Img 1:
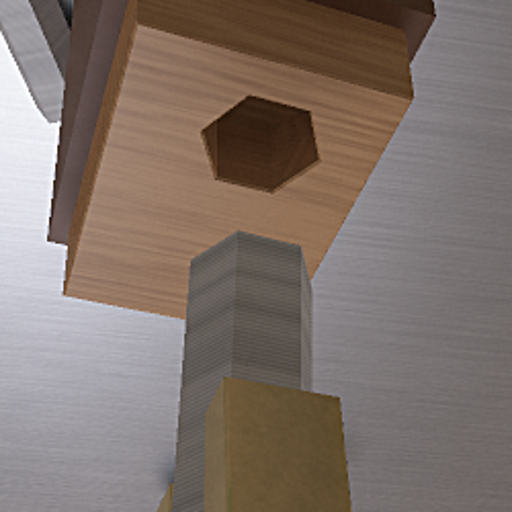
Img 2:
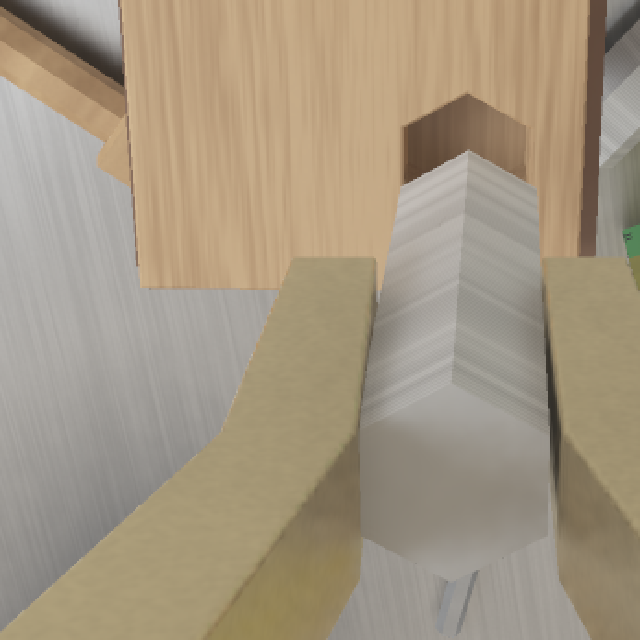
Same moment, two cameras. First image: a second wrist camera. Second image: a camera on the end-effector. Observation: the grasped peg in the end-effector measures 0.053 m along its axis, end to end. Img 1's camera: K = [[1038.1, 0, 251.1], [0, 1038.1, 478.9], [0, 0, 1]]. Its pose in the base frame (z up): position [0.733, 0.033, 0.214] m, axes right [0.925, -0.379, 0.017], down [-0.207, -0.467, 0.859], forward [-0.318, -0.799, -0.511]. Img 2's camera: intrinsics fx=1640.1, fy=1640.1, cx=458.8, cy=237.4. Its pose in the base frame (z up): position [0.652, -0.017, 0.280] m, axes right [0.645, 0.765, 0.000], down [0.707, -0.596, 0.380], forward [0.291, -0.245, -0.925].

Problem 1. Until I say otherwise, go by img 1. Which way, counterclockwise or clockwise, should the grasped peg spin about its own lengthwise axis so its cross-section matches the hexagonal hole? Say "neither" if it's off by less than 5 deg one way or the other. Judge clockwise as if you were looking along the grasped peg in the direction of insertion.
neither
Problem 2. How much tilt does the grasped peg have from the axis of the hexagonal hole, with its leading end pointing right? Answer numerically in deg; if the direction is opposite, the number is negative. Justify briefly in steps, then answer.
Leading end at (252, 274)
10 mm back along its center line: (249, 341)
If it were straight, that would be at (253, 340)
The difference has a component of 3.9 px left
At about 8.68 px/mm, that's 3.9 / 8.68 = 0.4 mm
Its rear end leans asin(0.4 / 10) = 2° that way, so its leading end points right
So: 2
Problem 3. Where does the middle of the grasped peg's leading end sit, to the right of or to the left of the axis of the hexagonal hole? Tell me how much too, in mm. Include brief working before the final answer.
Leading end at (252, 274), hexagonal hole at (261, 146)
Gap along the axis ≈ 22.8 mm
Pushed straight in, it lands at (249, 143)
Its miss has a component of 12.5 px left
Scale that way ≈ 7.6 px/mm
Offset = 12.5 / 7.6 = 1.6 mm
So: Left, 1.6 mm
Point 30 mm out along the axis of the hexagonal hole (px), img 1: (267, 324)
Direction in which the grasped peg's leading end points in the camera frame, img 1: [0.03, -0.87, 0.50]
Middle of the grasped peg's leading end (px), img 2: (468, 224)
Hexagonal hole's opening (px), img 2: (467, 163)
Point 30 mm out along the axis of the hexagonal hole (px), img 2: (468, 270)
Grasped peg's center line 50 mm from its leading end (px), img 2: (452, 464)
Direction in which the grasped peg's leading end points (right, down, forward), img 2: [0.03, -0.34, 0.94]
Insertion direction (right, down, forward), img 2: [0.00, -0.38, 0.92]
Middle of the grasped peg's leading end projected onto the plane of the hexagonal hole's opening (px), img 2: (467, 148)
